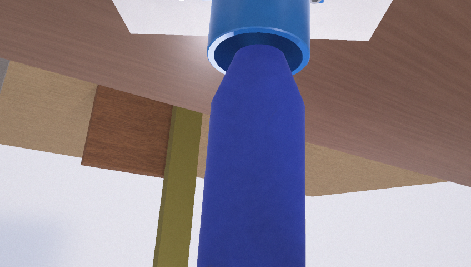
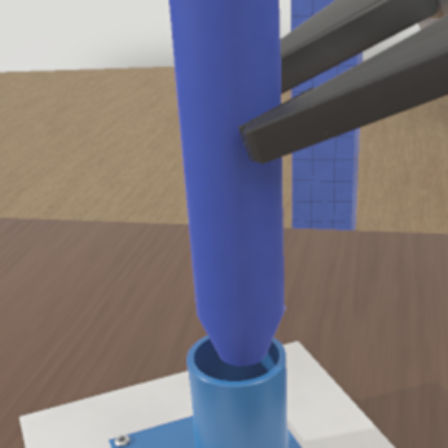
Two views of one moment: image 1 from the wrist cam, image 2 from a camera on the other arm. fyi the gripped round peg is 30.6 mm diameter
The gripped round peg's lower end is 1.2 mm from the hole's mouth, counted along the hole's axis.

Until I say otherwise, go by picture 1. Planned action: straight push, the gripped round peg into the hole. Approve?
No. Move the gripped round peg 1 mm left and 2 mm farther from the camera. Then push it straight in.
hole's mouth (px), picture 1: (257, 58)
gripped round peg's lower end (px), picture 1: (259, 58)
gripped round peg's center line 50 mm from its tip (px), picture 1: (253, 205)
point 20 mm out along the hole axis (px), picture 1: (255, 111)
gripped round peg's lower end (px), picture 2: (242, 352)
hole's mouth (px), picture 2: (236, 355)
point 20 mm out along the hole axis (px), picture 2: (233, 308)
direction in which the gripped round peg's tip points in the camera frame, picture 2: [0.09, 0.86, 0.51]
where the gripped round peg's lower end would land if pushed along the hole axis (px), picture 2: (242, 354)
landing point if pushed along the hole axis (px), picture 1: (259, 55)
